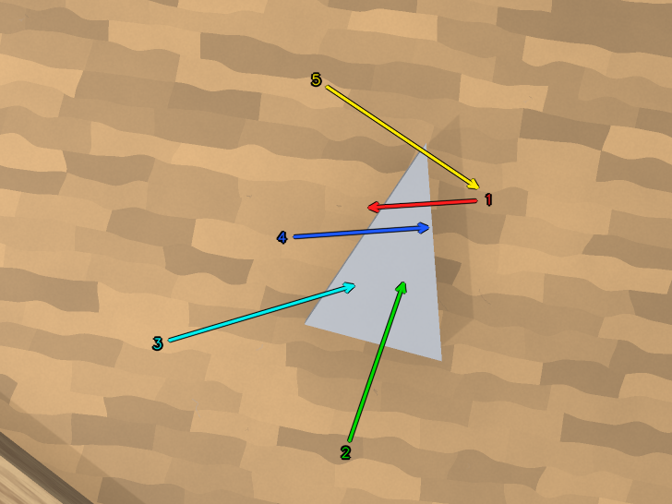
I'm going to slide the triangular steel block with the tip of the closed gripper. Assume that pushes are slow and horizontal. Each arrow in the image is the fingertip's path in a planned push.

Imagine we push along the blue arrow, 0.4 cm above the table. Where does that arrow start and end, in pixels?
From [294, 236] to [427, 227]

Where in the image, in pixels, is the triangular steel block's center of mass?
[387, 275]

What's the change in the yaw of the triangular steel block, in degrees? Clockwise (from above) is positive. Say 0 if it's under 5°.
40
